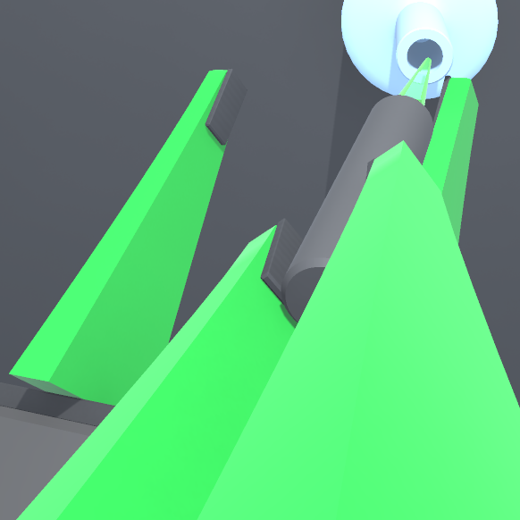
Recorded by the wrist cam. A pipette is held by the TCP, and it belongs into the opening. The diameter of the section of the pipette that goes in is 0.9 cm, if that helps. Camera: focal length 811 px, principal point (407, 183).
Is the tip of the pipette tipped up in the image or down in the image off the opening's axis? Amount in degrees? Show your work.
Tip at (428, 60)
50 mm back along its center line: (395, 137)
If it were straight, that would be at (437, 114)
The difference has a component of 24.7 px down in the image
At about 4.46 px/mm, that's 24.7 / 4.46 = 5.5 mm
Its back end leans asin(5.5 / 50) = 6° that way, so its tip points up in the image
=> up, 6 deg
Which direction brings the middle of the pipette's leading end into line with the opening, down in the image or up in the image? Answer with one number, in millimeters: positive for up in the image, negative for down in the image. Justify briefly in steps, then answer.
Tip at (428, 60), opening at (424, 56)
Gap along the axis ≈ 2.6 mm
Pushed straight in, it lands at (427, 58)
Its miss has a component of 2.2 px down in the image
Scale that way ≈ 3.62 px/mm
Offset = 2.2 / 3.62 = 0.6 mm
=> +0.6
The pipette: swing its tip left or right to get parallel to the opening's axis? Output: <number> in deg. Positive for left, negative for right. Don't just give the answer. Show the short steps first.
Tip at (428, 60)
50 mm back along its center line: (395, 137)
If it were straight, that would be at (437, 114)
The difference has a component of 41.5 px left
At about 4.66 px/mm, that's 41.5 / 4.66 = 8.9 mm
Its back end leans asin(8.9 / 50) = 10° that way, so its tip points right
=> +10
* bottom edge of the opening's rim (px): (424, 74)
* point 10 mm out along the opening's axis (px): (426, 65)
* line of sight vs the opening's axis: 13 deg
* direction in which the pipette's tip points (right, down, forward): [0.16, -0.46, 0.87]
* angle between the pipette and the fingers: 12 deg
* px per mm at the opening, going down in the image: 3.6
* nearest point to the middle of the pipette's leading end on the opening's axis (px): (425, 58)
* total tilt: 12 deg
